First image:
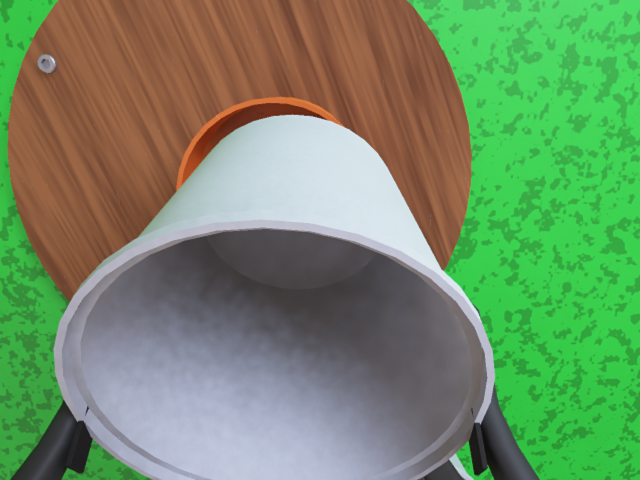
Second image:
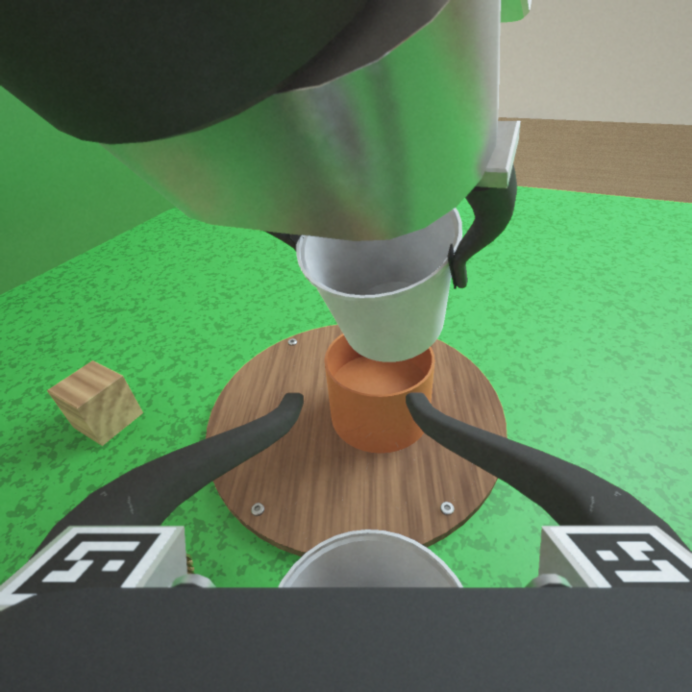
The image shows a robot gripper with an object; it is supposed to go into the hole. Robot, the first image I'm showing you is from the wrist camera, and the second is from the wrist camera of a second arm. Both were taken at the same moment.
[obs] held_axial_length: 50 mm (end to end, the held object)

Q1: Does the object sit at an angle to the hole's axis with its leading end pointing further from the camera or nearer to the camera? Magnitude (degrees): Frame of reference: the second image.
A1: 16 degrees further
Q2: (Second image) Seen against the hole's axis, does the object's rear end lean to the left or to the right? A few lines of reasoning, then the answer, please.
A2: Leading end at [392, 319]
30 mm back along its center line: [383, 273]
If it were straight, that would be at [393, 259]
The difference has a component of 9.7 px to the left
At about 2.5 px/mm, that's 9.7 / 2.5 = 3.9 mm
Its rear end leans asin(3.9 / 30) = 7° that way, so its leading end points to the right
Answer: Left
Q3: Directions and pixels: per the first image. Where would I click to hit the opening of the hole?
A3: [275, 200]
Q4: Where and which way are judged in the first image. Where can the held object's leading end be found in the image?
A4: [295, 212]
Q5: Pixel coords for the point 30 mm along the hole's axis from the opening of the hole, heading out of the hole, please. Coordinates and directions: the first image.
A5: [265, 229]
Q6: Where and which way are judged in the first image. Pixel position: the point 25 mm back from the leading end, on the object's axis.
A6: [288, 283]
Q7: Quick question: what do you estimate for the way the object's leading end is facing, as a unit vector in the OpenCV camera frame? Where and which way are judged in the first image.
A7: [0.01, -0.56, 0.83]
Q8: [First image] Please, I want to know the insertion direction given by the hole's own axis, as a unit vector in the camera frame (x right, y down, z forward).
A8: [-0.02, -0.28, 0.96]
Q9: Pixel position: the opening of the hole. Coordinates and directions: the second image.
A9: [379, 356]
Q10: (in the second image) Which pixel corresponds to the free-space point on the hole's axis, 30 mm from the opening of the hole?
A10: [378, 305]
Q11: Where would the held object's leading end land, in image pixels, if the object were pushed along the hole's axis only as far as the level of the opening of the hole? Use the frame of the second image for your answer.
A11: [392, 357]
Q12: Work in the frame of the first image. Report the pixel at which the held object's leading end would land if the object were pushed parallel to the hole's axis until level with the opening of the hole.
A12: [298, 192]
